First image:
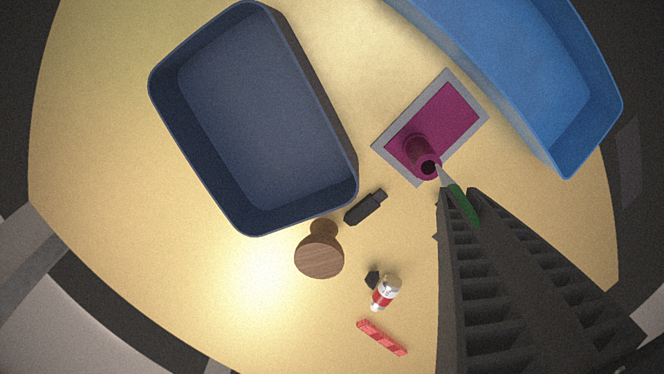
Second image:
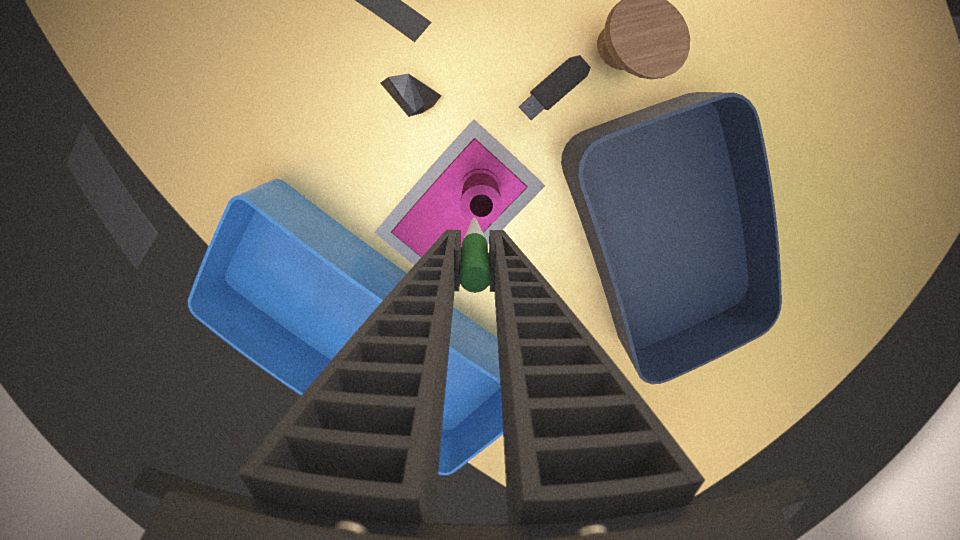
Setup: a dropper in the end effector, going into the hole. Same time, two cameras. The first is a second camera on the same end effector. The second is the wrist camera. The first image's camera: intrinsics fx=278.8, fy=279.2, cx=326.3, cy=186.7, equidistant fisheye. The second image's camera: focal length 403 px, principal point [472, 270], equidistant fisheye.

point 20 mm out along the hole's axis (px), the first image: [434, 179]
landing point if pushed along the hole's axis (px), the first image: [433, 160]
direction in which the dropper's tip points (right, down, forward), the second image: [0.00, -0.39, 0.92]
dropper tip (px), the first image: [436, 164]
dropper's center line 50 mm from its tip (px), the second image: [474, 252]
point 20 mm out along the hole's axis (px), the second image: [481, 215]
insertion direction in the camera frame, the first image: [0.09, -0.47, 0.88]
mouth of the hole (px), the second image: [481, 205]

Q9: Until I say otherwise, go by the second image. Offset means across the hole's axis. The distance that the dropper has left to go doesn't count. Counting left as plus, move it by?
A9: -3.7 mm

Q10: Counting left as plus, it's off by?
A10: 3.7 mm

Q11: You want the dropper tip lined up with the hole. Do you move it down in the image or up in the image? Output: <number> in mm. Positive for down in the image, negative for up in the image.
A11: -5.7
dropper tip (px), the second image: [474, 219]
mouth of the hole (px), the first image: [428, 167]
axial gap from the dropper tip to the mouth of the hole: 7.4 mm
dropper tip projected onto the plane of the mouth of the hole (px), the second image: [474, 216]
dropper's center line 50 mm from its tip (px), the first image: [456, 199]
